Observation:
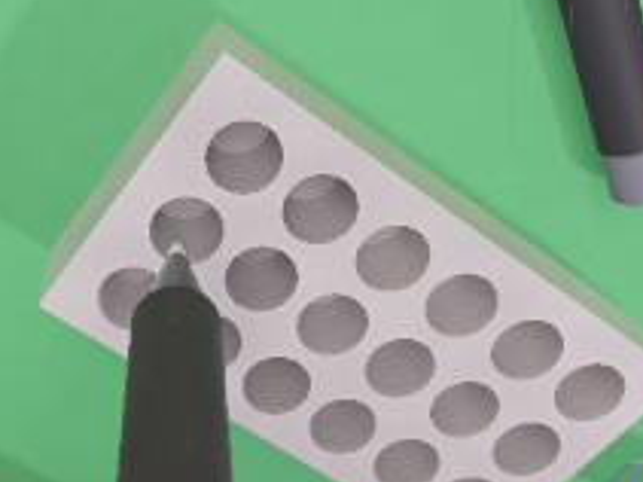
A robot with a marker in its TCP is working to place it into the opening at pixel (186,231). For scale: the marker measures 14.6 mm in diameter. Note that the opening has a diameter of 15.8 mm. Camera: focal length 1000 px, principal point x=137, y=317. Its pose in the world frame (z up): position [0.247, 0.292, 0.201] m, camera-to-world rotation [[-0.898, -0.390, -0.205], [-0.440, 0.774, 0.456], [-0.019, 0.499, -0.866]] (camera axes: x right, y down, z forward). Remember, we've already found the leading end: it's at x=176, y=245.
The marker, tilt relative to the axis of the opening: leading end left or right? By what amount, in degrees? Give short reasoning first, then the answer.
Leading end at x=176, y=245
50 mm back along its center line: x=175, y=387
If it were straight, that would be at x=181, y=396
The difference has a component of 5.9 px left
At about 6.92 px/mm, that's 5.9 / 6.92 = 0.9 mm
Its rear end leans asin(0.9 / 50) = 1° that way, so its leading end points right
So: Right, 1°

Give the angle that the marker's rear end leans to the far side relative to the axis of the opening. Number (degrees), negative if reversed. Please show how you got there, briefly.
Leading end at x=176, y=245
50 mm back along its center line: x=175, y=387
If it were straight, that would be at x=181, y=396
The difference has a component of 9.2 px to the near side
At about 5.74 px/mm, that's 9.2 / 5.74 = 1.6 mm
Its rear end leans asin(1.6 / 50) = 2° that way, so its leading end points to the far side
So: -2

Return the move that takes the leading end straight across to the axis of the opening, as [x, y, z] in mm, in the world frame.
[-5.2, 5.0, 0.0]

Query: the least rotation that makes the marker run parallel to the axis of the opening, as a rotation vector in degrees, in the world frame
[-1, -2, 0]

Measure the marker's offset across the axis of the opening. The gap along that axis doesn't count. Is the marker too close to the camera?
Yes.

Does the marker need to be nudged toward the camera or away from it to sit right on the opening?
Away from it

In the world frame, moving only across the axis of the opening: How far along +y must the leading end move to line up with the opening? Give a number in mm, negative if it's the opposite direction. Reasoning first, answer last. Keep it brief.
Move right ≈ 2.1 mm, along [-0.87, -0.50, 0.00]
Move to the far side ≈ 6.9 mm, along [-0.50, 0.87, 0.00]
y: 2.1 × -0.5 + 6.9 × 0.87 = 5.0 mm
So: 5.0

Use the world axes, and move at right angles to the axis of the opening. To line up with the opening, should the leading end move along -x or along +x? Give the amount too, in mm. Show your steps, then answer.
Move right ≈ 2.1 mm, along [-0.87, -0.50, 0.00]
Move to the far side ≈ 6.9 mm, along [-0.50, 0.87, 0.00]
x: 2.1 × -0.87 + 6.9 × -0.5 = -5.3 mm
So: -x, 5.3 mm

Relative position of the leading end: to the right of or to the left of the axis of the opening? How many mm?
Left, 2.1 mm

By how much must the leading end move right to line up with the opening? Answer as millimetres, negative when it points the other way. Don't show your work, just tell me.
2.1

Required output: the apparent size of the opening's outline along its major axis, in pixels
75 px

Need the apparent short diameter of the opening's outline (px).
68 px

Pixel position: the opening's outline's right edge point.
x=224, y=229

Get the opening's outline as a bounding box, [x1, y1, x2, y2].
[148, 196, 224, 265]

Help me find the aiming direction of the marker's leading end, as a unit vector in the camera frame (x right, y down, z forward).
[0.04, -0.47, 0.88]

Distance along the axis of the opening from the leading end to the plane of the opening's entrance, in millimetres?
20.7 mm

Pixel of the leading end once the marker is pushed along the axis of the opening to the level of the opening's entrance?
x=175, y=201

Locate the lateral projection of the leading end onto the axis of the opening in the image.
x=189, y=277
